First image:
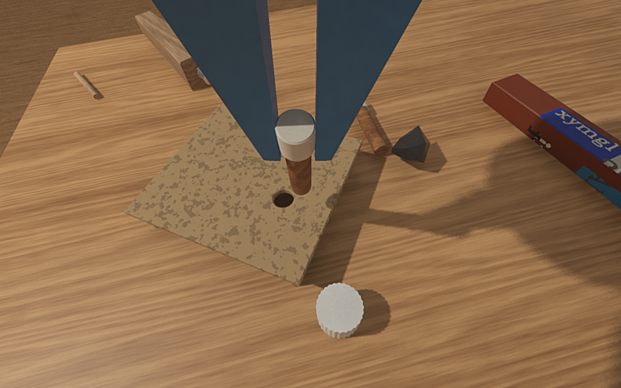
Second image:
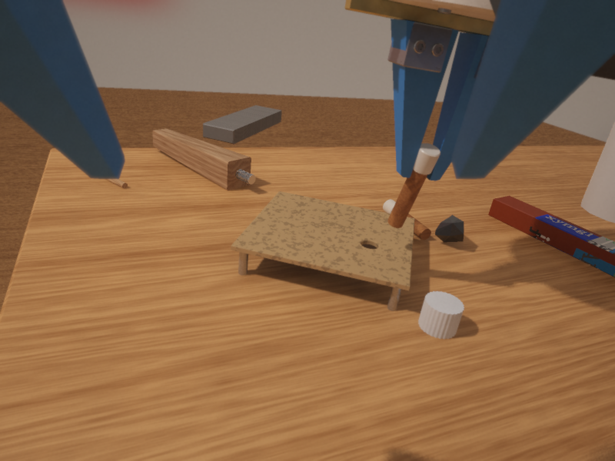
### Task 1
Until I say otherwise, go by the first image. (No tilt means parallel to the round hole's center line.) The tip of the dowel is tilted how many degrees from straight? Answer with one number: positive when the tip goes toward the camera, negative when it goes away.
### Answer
-17°

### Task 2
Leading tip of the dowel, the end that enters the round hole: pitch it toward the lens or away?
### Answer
Toward the lens

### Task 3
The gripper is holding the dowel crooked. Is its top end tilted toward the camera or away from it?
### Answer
toward

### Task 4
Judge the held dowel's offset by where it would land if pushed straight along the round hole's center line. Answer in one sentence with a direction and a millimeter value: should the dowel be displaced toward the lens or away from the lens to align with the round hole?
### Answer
It should be displaced 7 mm away from the lens.

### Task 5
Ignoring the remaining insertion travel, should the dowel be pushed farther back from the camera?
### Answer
Yes.

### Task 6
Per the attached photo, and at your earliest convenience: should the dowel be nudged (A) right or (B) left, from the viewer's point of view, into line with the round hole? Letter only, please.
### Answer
B

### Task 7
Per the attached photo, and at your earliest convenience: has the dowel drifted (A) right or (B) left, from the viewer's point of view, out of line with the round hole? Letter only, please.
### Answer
A

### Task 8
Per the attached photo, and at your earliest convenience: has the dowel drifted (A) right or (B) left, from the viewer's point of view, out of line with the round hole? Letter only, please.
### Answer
A
